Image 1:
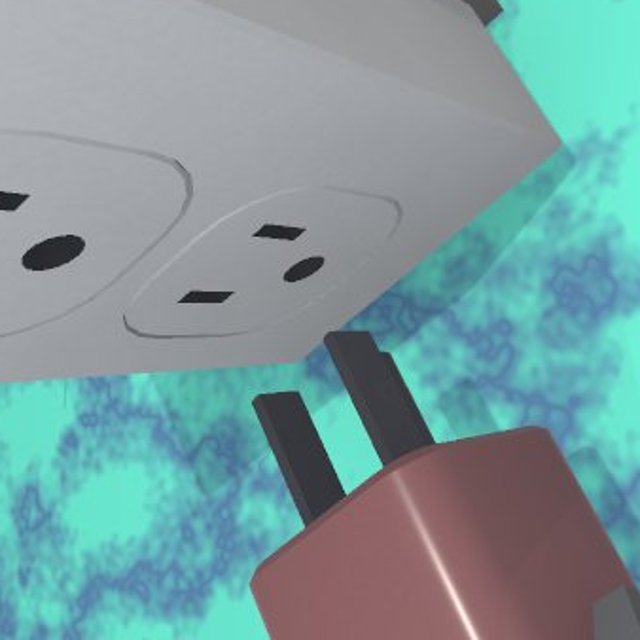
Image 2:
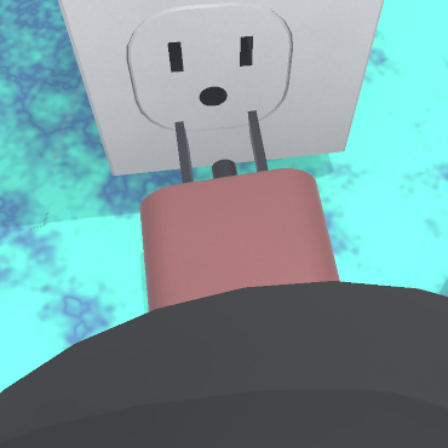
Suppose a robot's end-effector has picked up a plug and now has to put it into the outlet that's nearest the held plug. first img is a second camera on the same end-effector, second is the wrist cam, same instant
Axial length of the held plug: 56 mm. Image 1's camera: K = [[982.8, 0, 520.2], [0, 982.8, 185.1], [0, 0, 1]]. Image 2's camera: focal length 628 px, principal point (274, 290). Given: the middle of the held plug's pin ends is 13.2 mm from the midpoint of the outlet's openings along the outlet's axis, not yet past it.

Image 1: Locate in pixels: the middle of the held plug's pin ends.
(339, 361)
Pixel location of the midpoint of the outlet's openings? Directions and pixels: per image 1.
(272, 267)
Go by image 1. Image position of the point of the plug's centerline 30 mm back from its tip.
(455, 603)
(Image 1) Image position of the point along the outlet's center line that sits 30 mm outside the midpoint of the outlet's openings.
(388, 493)
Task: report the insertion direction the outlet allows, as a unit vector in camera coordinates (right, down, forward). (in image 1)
[-0.51, -0.79, 0.35]
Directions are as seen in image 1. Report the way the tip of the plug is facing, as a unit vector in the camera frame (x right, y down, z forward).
[-0.48, -0.78, 0.40]
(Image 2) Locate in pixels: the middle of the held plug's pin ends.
(220, 145)
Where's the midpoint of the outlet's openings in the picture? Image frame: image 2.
(212, 75)
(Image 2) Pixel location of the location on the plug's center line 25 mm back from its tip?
(239, 263)
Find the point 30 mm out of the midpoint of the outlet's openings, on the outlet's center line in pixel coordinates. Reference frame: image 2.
(234, 212)
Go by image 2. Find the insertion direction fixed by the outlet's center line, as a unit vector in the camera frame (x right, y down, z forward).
[-0.17, -0.91, 0.39]
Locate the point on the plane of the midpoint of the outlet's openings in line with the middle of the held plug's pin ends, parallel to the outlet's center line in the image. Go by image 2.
(211, 89)
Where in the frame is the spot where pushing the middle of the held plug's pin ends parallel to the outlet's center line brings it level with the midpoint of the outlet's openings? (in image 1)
(292, 270)
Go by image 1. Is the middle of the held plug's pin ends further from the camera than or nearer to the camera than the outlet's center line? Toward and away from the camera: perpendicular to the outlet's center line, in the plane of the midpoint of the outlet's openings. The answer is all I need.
Further
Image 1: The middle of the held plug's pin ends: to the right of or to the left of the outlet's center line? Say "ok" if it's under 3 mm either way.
ok
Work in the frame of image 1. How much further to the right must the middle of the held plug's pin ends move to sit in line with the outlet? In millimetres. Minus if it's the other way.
-2
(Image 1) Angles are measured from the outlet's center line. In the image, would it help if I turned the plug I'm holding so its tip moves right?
No
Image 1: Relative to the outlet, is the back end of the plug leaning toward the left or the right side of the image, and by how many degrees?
Toward the left side, 2 degrees
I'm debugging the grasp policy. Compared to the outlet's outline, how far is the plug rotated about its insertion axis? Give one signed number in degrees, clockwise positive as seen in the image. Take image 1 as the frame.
-4°
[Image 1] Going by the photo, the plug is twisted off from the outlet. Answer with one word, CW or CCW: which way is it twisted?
CCW
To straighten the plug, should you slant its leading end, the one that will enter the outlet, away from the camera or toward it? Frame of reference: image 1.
toward
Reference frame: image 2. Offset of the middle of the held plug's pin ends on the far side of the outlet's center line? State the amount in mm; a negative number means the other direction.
+4
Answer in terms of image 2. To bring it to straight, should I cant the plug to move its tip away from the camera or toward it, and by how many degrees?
Tip toward the camera, 3°
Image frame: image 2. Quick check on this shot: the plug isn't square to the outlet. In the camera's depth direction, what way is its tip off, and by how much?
Away from the camera, 3°
